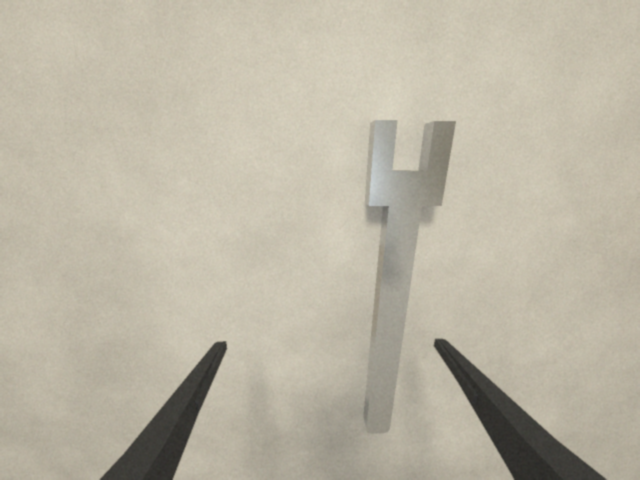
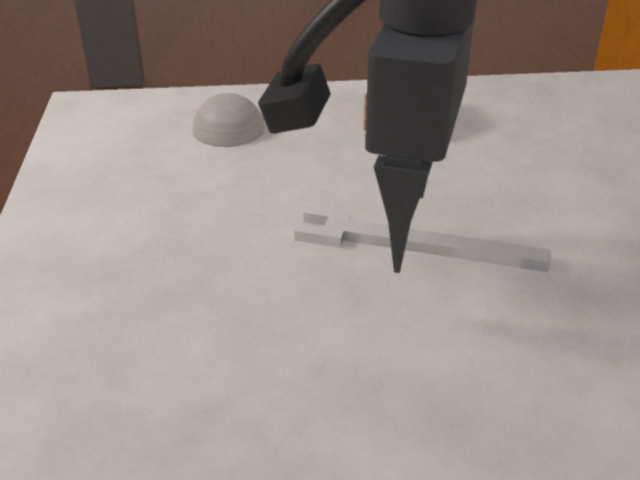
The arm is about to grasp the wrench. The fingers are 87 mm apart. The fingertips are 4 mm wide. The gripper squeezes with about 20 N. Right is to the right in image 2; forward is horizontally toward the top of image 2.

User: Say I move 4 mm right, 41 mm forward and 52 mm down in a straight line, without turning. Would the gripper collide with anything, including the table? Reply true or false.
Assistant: true
